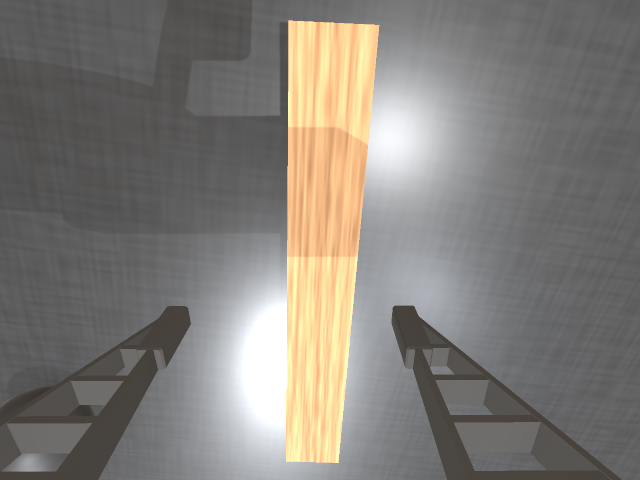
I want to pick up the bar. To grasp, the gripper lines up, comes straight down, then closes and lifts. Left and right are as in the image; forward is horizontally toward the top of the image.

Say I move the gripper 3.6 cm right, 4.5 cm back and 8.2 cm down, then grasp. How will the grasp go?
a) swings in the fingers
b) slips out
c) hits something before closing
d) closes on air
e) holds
c
